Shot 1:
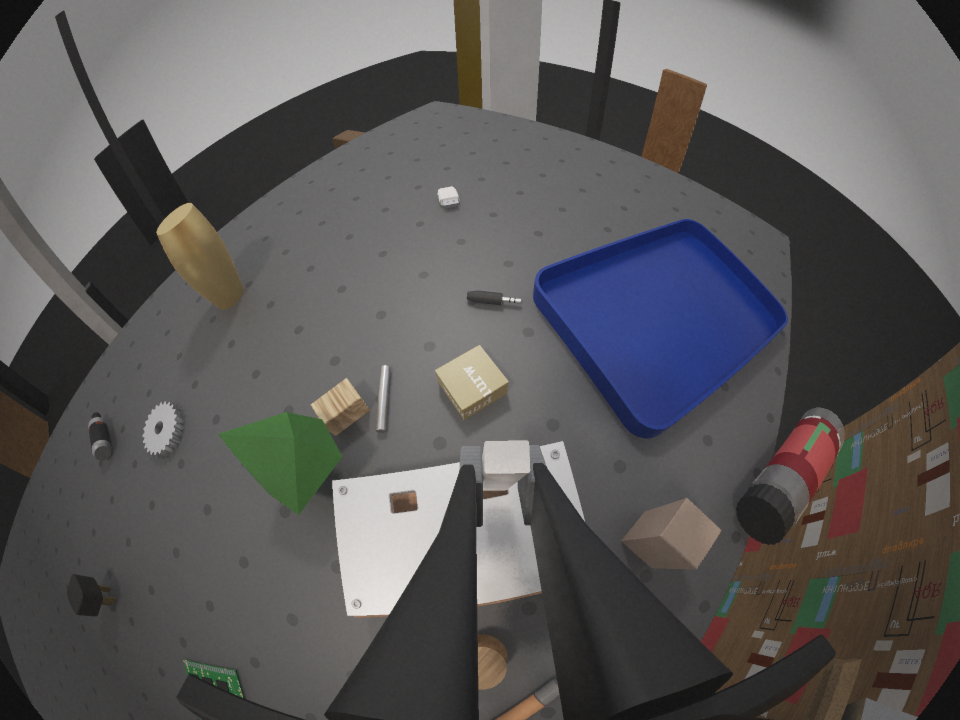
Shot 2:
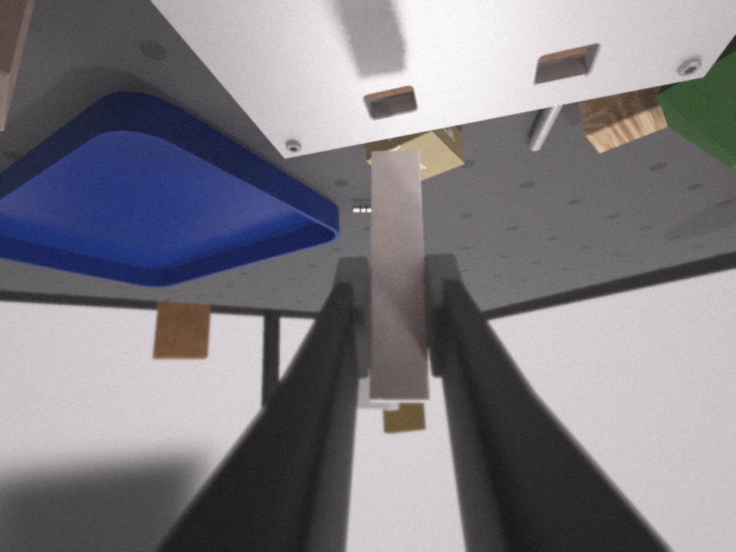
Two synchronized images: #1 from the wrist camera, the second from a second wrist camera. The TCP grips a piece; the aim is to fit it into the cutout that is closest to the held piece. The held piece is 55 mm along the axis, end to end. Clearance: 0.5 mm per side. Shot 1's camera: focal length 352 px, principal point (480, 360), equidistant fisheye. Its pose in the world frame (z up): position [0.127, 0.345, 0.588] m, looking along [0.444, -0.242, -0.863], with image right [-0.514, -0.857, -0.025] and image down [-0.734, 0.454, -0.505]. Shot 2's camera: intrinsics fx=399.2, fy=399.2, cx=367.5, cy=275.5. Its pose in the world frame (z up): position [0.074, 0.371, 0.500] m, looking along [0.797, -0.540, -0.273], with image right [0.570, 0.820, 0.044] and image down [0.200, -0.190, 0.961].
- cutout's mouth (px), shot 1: (493, 486)
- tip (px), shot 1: (493, 480)
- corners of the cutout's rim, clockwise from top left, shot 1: (477, 479), (504, 474), (509, 494), (481, 499)
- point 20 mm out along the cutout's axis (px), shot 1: (494, 478)
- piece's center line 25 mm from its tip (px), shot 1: (498, 472)
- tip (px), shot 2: (395, 161)
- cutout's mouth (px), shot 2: (390, 103)
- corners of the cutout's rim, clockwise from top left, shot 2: (362, 96), (412, 85), (417, 110), (371, 120)
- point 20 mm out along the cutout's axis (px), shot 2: (395, 174)
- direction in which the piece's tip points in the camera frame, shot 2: [0.01, -0.94, 0.35]
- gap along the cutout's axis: 16.6 mm
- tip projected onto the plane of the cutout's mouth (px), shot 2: (391, 103)
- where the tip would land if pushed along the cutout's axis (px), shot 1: (493, 487)
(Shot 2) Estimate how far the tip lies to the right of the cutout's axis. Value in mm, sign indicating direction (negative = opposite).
0.2
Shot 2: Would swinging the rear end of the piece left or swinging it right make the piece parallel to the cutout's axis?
right
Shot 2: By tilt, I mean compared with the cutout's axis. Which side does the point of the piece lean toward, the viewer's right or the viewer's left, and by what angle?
The viewer's right, 3°
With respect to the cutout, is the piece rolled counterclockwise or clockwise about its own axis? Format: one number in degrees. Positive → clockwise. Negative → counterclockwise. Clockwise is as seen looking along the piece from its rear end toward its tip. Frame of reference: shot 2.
10
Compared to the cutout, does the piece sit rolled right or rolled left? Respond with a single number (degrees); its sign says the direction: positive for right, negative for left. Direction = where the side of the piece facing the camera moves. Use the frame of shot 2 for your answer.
10
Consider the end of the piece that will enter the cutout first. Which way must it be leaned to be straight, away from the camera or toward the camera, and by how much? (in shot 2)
Toward the camera, 5°
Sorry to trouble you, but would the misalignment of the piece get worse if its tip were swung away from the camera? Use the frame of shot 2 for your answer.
Yes
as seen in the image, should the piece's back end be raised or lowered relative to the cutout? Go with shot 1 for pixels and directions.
it should be raised.
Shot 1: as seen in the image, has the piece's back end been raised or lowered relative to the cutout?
it's been lowered.
